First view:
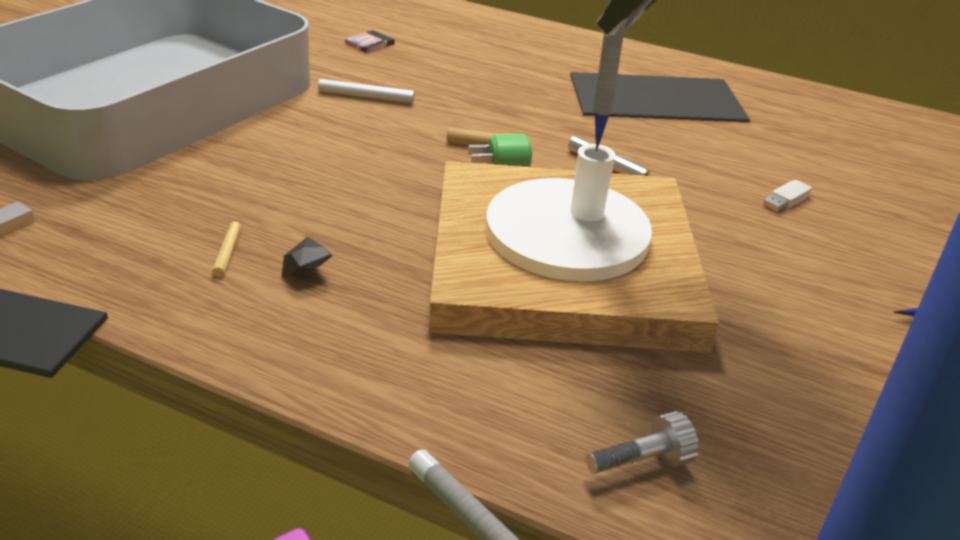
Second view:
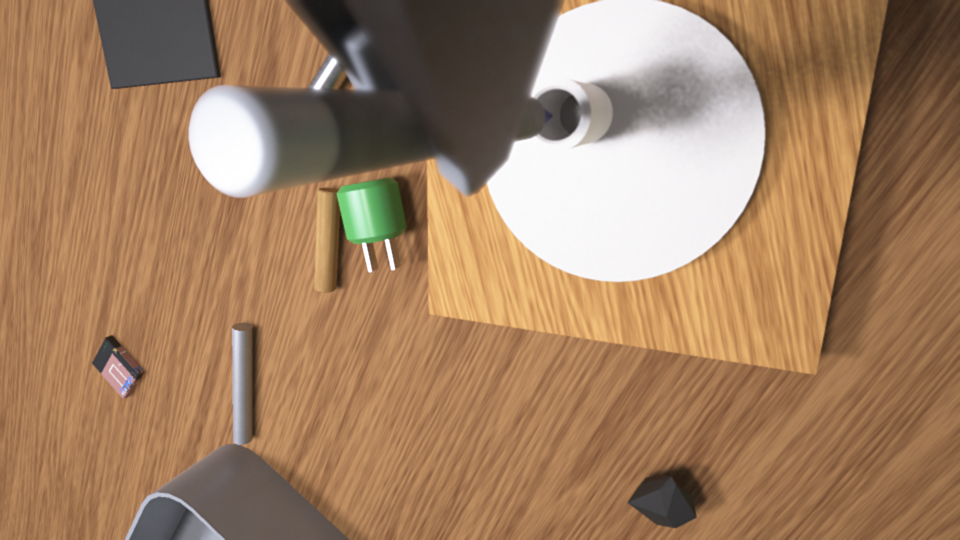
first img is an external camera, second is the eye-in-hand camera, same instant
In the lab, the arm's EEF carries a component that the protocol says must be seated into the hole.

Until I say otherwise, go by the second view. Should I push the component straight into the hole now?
Yes. It's lined up and straight, so push it straight in.
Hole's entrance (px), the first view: (596, 153)
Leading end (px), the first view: (596, 150)
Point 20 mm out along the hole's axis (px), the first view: (601, 121)
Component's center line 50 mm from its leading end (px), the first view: (608, 69)
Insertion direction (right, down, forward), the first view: [-0.07, 0.82, 0.57]
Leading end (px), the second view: (550, 115)
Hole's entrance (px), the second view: (554, 115)
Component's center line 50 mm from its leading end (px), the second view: (489, 120)
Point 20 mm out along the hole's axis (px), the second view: (535, 115)
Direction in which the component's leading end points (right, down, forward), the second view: [0.37, -0.26, 0.89]
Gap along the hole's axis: 1.1 mm
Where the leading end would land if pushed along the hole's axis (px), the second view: (551, 115)
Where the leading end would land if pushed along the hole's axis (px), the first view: (596, 152)
